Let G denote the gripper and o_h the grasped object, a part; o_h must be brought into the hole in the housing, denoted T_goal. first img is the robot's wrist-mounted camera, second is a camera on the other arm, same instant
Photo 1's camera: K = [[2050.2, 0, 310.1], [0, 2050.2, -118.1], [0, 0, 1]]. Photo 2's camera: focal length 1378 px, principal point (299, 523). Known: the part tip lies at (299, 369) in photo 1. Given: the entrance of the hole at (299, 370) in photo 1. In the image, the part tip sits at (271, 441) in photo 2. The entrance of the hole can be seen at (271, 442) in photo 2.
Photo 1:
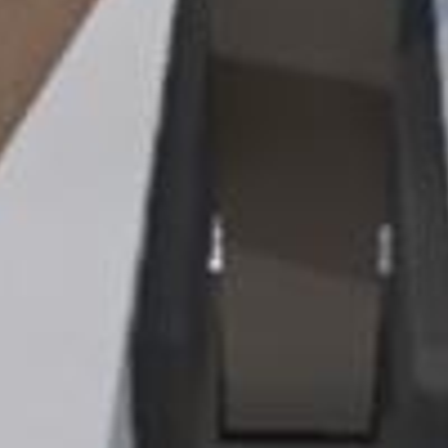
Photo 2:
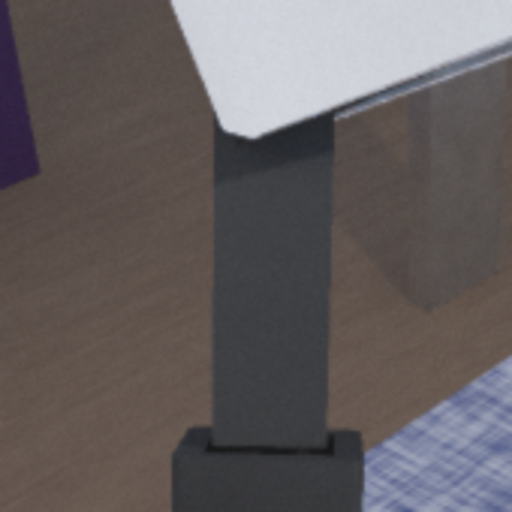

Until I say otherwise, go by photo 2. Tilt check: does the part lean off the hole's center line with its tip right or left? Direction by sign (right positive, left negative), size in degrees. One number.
0
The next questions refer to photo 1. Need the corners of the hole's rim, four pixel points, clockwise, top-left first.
(223, 299), (377, 301), (379, 444), (217, 442)
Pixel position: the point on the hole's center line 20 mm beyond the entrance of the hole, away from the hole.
(301, 218)
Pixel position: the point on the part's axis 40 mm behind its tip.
(304, 24)
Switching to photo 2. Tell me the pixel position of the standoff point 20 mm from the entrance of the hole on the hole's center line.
(275, 213)
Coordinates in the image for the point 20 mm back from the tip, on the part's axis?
(275, 211)
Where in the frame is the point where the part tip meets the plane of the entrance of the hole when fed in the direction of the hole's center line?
(271, 442)
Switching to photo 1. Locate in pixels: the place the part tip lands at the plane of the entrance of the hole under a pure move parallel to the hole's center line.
(299, 370)
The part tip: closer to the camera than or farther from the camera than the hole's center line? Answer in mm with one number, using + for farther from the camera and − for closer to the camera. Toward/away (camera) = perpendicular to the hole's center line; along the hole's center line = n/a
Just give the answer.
0
